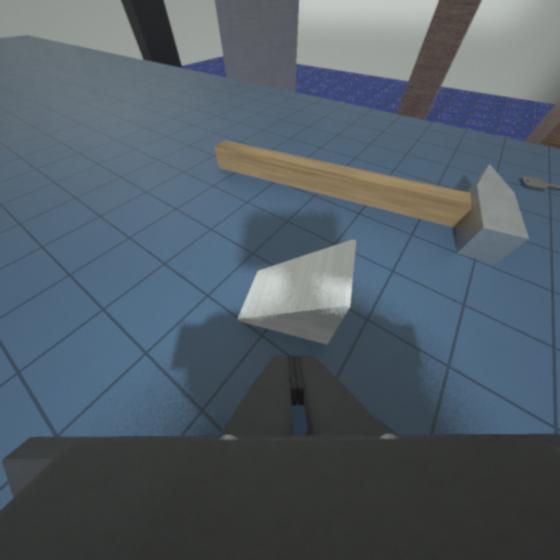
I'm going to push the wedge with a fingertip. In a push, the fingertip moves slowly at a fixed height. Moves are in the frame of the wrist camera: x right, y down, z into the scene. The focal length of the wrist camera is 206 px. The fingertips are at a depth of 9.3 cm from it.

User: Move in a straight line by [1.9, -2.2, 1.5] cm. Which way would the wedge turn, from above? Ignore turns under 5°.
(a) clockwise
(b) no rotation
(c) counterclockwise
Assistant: c

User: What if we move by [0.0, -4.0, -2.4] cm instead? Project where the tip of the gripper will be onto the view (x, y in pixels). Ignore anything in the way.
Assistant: [297, 271]
